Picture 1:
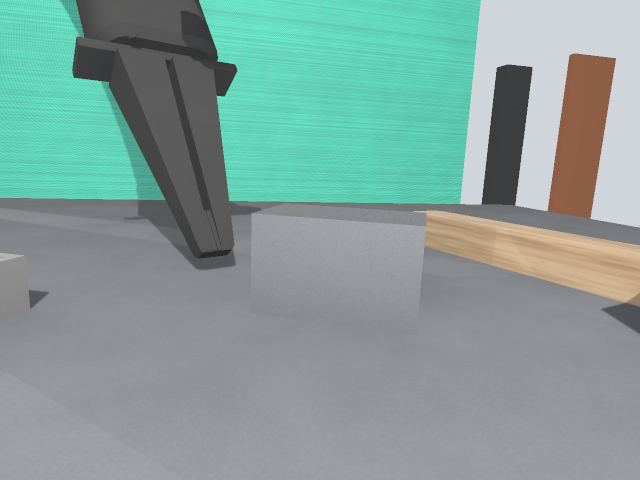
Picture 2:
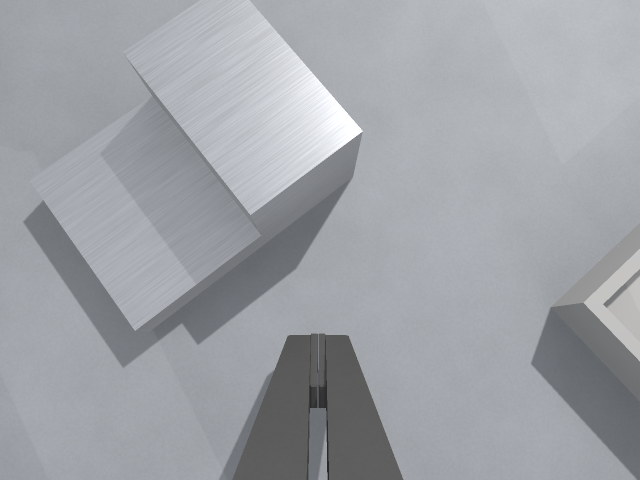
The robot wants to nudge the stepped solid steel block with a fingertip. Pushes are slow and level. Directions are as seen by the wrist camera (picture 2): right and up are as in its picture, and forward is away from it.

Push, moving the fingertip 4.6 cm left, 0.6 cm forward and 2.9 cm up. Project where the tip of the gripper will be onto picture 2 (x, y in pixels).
(173, 245)

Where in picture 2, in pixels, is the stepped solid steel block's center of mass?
(219, 149)

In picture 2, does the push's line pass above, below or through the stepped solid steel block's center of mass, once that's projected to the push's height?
Below it

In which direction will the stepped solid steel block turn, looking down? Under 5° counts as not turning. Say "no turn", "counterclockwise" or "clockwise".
clockwise

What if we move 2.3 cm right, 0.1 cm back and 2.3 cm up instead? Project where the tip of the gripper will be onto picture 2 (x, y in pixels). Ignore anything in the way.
(394, 269)

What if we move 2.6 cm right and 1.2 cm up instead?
(402, 303)
